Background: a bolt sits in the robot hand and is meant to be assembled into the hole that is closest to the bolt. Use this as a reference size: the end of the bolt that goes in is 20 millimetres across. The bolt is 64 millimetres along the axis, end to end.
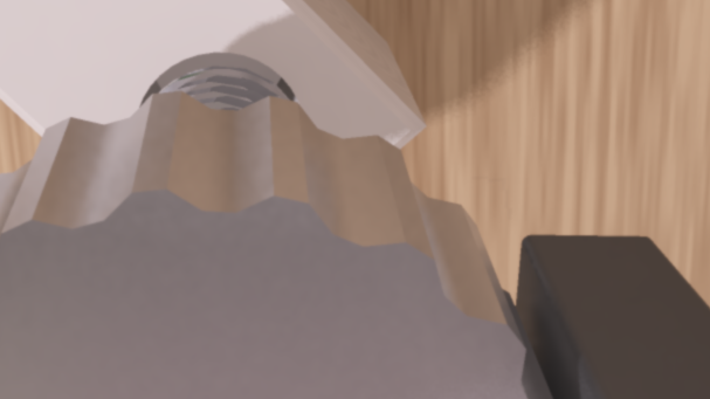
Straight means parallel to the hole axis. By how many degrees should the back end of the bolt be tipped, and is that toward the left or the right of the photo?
2°, toward the right.

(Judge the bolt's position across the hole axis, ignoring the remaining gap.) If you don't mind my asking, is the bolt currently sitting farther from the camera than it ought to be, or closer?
closer

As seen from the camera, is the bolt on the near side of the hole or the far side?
near

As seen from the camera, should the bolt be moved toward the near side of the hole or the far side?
far
